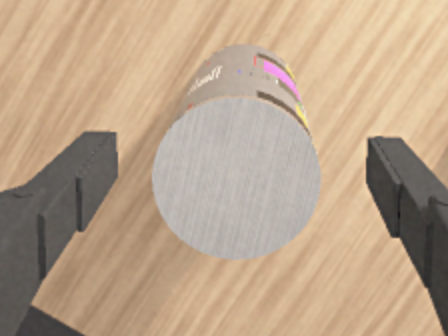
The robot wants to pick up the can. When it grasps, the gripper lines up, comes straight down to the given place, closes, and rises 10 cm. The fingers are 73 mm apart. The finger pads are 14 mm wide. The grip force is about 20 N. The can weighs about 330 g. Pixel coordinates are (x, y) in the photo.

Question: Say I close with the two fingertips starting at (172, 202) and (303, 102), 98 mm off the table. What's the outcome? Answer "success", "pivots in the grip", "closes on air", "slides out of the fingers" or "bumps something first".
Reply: success
